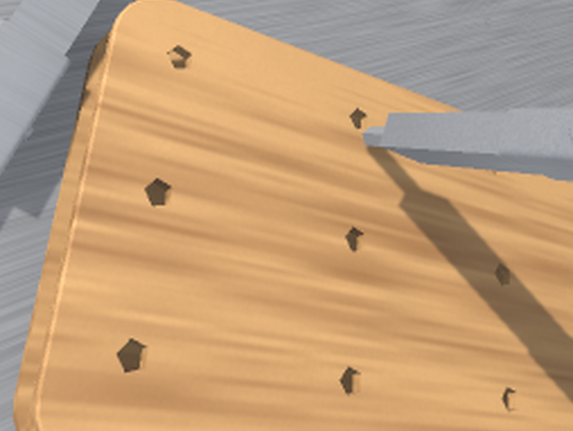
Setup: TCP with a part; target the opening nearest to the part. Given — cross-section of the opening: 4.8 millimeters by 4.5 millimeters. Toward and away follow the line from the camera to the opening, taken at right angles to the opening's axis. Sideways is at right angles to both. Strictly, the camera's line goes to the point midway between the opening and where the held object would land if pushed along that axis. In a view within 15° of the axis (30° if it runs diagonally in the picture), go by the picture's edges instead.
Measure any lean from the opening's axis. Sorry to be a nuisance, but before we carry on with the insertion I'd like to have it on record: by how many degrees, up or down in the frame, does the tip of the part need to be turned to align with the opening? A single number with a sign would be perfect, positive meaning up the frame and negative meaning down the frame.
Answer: -16°
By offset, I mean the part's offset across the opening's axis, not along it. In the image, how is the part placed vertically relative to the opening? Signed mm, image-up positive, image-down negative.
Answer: -4 mm
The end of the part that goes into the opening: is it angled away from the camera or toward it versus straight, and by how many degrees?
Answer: Away from the camera, 13°
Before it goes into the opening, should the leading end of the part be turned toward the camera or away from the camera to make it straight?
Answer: toward
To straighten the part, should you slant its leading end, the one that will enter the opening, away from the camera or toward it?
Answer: toward
